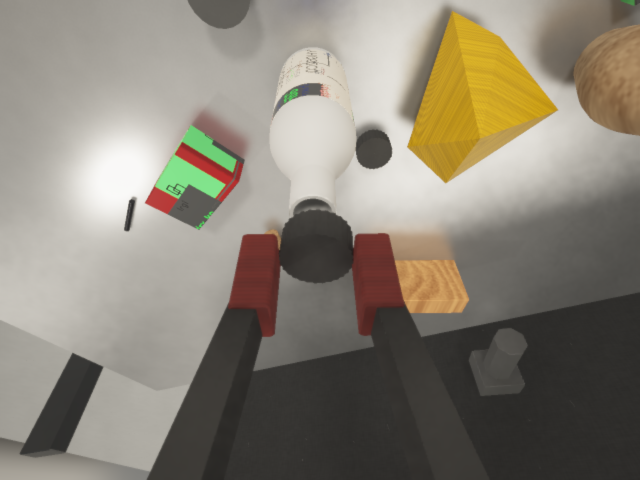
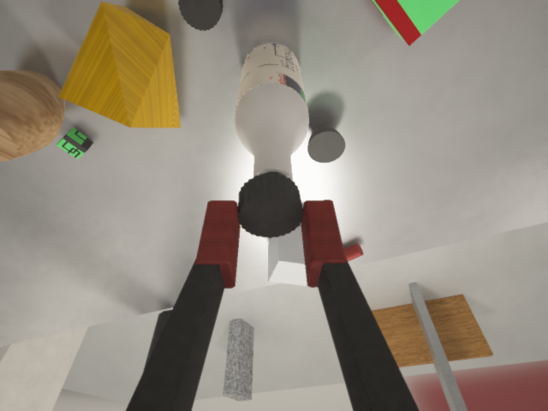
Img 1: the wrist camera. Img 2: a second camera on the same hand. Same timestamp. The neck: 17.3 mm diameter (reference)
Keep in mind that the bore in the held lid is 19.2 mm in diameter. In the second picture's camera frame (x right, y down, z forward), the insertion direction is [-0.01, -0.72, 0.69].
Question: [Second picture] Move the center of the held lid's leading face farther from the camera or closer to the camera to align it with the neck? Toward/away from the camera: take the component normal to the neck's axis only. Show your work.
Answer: The second picture: leading end at (269, 196), neck at (273, 184)
The first picture: leading end at (317, 236), neck at (312, 213)
Let g be the gap along the axis, d the offset away from the second picture's camera, and s the offset to the right in the second picture
s ≈ -1.6 mm
In the second picture it looks 4.7 mm out along the axis: 0.67 g + 0.74 d + 0.01 s = 4.7
In the first picture it looks 7.6 mm out along the axis: 0.66 g - 0.75 d + 0.01 s = 7.6
Solving: g = 9.3 mm, d = -2.0 mm
Answer: farther
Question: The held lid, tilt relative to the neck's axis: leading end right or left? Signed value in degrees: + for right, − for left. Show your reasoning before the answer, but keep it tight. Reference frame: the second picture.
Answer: Leading end at (269, 196)
10 mm back along its center line: (270, 215)
If it were straight, that would be at (269, 215)
The difference has a component of 1.4 px right
At about 2.71 px/mm, that's 1.4 / 2.71 = 0.5 mm
Its rear end leans asin(0.5 / 10) = 3° that way, so its leading end points left
Answer: -3
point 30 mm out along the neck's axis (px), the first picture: (312, 281)
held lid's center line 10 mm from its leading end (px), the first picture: (316, 258)
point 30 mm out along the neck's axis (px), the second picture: (274, 242)
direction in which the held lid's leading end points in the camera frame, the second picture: [-0.06, -0.72, 0.69]
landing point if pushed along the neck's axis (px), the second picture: (269, 181)
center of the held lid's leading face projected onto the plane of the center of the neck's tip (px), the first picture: (317, 217)
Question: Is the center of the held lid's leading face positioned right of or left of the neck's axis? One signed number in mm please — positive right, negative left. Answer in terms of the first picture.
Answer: 1.6
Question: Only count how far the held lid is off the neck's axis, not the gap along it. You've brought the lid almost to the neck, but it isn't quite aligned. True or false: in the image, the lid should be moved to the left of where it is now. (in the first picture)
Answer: True
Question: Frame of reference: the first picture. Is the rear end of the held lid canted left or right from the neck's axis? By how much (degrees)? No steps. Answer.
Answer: 3° left
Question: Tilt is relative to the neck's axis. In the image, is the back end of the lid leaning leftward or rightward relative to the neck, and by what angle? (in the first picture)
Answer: Leftward, 3°
